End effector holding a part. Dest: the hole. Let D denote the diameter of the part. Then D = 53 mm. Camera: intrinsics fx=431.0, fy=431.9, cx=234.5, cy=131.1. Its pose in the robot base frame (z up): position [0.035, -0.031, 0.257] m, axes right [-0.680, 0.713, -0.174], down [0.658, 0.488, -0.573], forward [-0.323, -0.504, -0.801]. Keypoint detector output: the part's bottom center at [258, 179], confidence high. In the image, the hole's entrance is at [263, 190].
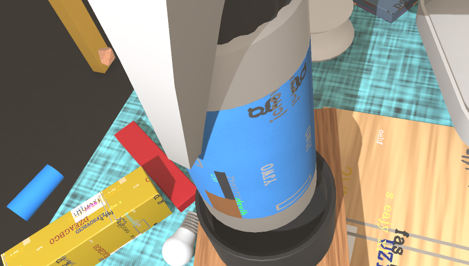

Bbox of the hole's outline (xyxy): [203, 139, 326, 251]
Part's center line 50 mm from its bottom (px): [240, 112]
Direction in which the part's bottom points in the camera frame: [0.17, 0.57, 0.80]
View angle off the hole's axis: 28.2°
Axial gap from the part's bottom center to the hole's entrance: 3 mm
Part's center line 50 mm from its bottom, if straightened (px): [240, 112]
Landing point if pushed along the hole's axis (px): [258, 182]
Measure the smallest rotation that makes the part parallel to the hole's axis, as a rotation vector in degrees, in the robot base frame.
[0, 0, 0]
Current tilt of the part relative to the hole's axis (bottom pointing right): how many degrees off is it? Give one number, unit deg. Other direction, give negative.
0.0
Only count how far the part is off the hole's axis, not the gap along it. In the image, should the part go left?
No
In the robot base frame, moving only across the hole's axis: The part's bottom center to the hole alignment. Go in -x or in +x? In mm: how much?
+x, 2 mm
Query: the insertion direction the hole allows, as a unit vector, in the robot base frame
[0.00, 0.00, -1.00]
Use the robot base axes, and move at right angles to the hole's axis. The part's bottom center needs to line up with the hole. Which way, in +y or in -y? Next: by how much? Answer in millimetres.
+y, 5 mm
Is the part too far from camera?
Yes
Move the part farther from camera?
No
